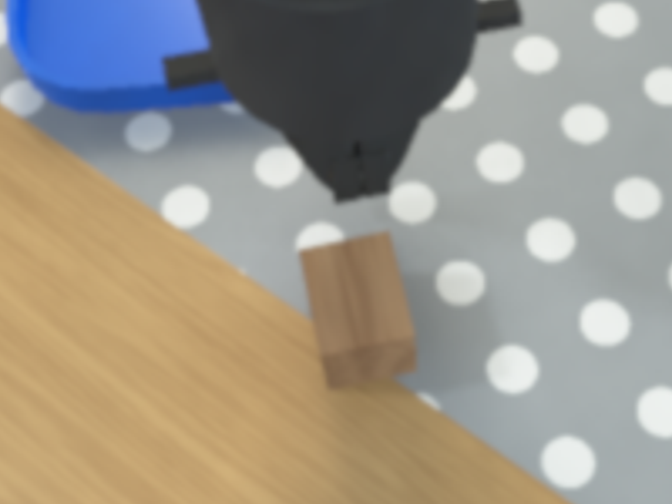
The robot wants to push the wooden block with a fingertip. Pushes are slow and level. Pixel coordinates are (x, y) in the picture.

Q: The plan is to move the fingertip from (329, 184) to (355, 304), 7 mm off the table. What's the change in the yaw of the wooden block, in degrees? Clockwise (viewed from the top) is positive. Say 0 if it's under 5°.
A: 0
